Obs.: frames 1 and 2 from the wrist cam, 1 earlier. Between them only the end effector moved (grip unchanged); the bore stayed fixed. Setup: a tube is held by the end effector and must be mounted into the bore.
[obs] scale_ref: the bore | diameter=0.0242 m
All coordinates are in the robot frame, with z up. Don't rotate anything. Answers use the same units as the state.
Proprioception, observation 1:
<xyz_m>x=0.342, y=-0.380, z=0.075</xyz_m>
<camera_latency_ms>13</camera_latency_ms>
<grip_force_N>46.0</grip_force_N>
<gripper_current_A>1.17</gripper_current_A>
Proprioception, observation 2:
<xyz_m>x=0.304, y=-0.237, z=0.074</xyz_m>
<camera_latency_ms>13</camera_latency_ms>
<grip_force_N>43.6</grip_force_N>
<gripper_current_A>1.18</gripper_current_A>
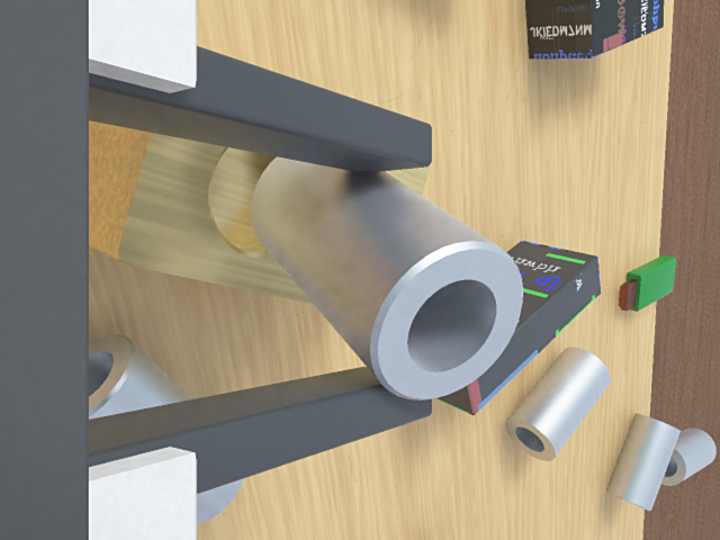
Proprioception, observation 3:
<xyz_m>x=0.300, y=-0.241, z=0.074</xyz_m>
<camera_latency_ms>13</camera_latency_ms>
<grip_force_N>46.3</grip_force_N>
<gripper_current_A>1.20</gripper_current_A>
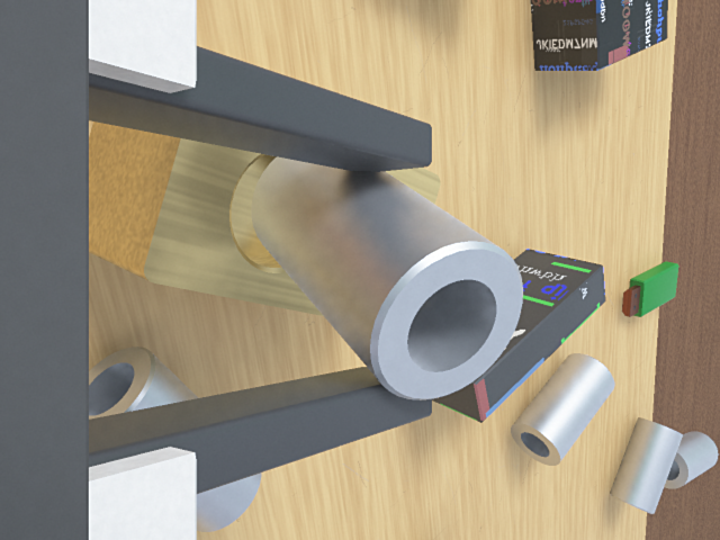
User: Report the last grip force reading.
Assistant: 46.3 N
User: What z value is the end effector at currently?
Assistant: 0.074 m
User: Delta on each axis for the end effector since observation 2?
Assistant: x=-0.004, y=-0.004, z=0.000
